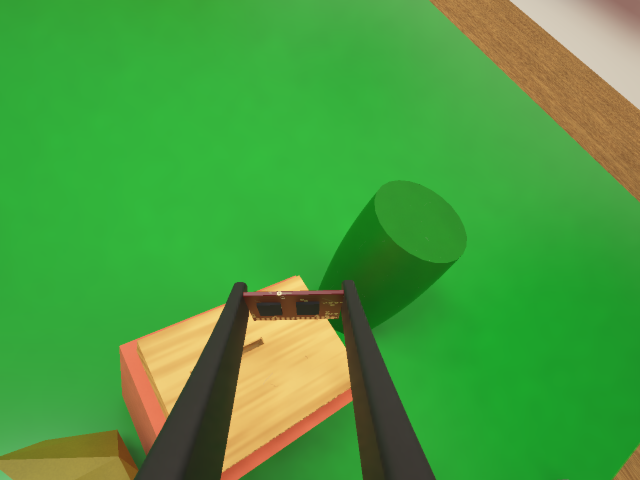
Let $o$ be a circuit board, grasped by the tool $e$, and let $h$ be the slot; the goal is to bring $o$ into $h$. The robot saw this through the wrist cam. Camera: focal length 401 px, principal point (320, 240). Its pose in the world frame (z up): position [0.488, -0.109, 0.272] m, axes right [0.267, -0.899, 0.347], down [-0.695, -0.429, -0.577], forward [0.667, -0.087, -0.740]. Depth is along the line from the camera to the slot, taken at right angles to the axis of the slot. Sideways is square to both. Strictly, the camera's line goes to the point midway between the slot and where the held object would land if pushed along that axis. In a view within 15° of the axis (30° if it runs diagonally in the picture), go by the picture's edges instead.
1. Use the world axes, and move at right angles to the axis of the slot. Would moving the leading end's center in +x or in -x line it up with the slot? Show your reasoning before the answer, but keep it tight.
Move right ≈ -16.1 mm, along [-0.13, -0.99, 0.00]
Move away from the camera ≈ -12.4 mm, along [0.99, -0.13, 0.00]
x: -16.1 × -0.13 + -12.4 × 0.99 = -10.2 mm
Final answer: -x
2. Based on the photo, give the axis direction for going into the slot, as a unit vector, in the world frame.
[0.00, 0.00, -1.00]
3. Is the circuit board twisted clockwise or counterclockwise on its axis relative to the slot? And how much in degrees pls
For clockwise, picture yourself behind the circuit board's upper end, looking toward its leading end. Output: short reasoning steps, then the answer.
Across its leading end, its midline runs from (253, 319) to (338, 316)
Matched to the slot, that would run from (259, 340) to (331, 296)
So it's rolled about 31° clockwise
Final answer: clockwise, 31°
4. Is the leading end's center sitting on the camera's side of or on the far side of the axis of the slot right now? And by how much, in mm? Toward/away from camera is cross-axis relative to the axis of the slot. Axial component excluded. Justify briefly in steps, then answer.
Leading end at (296, 317), slot at (229, 356)
Gap along the axis ≈ 38.6 mm
Pushed straight in, it lands at (271, 352)
Its miss has a component of 25.4 px away from the camera
Scale that way ≈ 2.05 px/mm
Offset = 25.4 / 2.05 = 12.4 mm
Final answer: far side, 12.4 mm
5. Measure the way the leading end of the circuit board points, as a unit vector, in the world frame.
[0.27, -0.25, -0.93]
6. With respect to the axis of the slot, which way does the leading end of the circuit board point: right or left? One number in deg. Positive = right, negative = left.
12
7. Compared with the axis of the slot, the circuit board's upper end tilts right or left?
left
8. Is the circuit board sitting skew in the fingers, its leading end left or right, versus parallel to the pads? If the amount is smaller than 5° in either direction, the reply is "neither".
neither
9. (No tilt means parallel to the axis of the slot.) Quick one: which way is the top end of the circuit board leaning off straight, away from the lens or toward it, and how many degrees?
Toward the lens, 18°
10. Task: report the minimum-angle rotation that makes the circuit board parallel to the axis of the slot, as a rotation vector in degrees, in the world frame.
[15, 16, 0]
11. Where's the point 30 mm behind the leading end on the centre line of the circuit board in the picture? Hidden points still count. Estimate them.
(293, 293)
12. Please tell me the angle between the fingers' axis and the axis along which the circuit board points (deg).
51°
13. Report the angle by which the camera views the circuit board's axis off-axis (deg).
16°
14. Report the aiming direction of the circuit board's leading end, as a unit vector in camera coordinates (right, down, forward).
[-0.02, 0.45, 0.89]
